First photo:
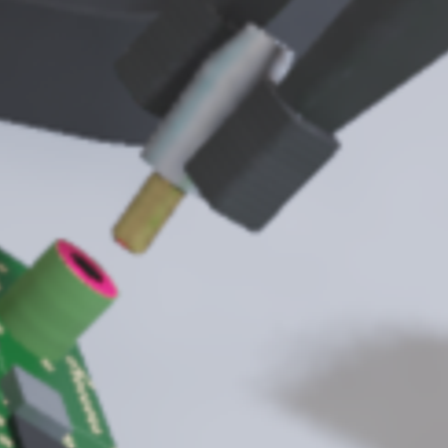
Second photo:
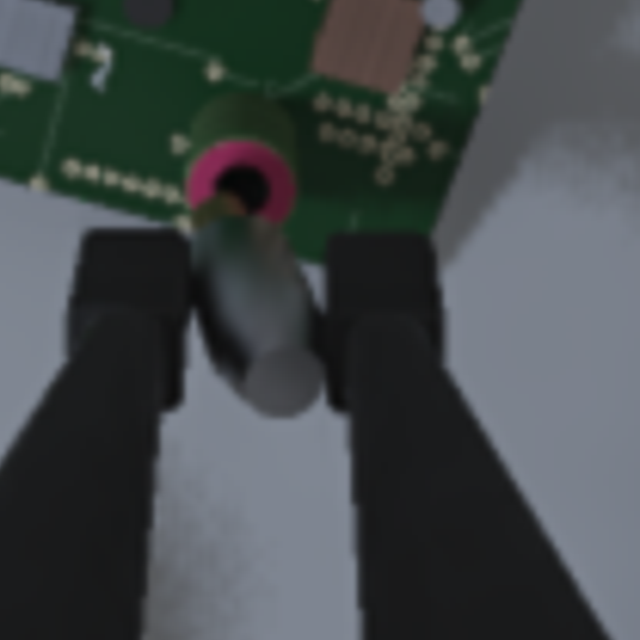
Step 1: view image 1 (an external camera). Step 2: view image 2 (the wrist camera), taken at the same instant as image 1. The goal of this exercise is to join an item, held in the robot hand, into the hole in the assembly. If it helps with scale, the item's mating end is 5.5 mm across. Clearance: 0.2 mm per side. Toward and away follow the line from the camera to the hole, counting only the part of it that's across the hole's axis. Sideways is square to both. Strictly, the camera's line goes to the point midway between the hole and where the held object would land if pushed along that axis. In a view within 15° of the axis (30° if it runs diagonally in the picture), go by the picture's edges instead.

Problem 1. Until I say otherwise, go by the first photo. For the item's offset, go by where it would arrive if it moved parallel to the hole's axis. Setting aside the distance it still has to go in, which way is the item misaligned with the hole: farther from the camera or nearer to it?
Nearer
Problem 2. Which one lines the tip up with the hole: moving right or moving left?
left
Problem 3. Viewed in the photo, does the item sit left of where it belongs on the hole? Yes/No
No
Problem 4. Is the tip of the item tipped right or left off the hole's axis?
right
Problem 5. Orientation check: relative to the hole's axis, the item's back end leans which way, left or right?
left
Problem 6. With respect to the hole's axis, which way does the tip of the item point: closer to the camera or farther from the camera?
closer
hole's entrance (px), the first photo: (86, 268)
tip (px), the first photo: (124, 246)
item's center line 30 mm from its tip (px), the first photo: (257, 57)
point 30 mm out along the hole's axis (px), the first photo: (241, 104)
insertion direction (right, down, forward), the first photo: [-0.62, 0.71, 0.32]
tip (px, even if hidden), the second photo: (217, 216)
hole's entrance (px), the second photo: (240, 190)
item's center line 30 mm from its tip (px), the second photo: (277, 365)
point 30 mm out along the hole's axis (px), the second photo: (236, 334)
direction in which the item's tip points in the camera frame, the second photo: [-0.19, -0.50, 0.85]
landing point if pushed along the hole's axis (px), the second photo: (218, 190)
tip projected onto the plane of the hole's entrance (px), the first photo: (93, 279)
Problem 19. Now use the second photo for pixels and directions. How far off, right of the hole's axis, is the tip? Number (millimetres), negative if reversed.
-2.2
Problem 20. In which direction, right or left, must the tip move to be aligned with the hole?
right
